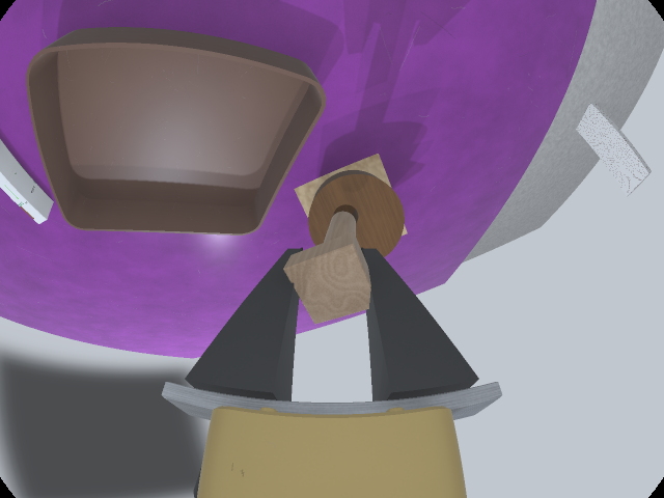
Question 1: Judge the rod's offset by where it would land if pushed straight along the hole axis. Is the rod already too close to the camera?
No
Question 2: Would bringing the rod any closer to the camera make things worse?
No
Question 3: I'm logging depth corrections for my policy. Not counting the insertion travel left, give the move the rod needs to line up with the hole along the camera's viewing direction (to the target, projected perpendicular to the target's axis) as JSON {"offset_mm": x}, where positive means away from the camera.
{"offset_mm": -1}
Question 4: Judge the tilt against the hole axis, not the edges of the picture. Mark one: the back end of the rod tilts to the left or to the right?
left
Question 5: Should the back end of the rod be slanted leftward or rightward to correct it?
It should be slanted rightward.
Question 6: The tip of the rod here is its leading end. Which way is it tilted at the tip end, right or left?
right
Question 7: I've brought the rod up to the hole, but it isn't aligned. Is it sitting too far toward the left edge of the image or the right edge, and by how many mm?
The left edge, 3 mm
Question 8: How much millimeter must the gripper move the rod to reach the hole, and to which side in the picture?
3 mm to the right
